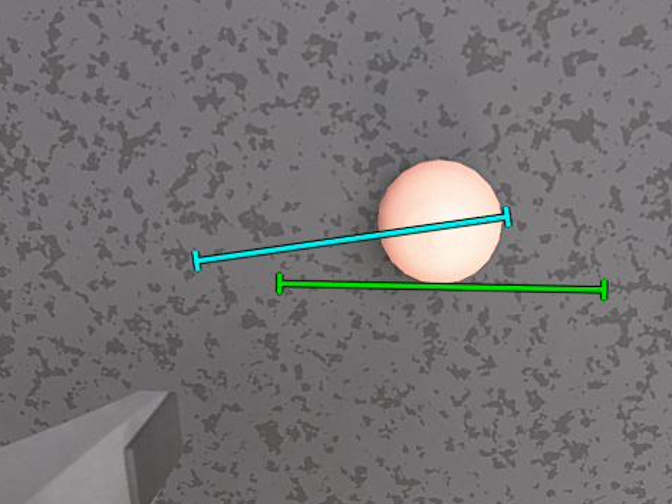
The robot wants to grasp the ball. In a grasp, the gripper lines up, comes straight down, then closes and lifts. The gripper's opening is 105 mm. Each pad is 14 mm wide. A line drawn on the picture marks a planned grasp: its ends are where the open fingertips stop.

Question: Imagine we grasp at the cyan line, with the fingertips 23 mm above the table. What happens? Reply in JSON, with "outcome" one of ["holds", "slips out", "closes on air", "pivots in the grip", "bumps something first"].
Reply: {"outcome": "holds"}
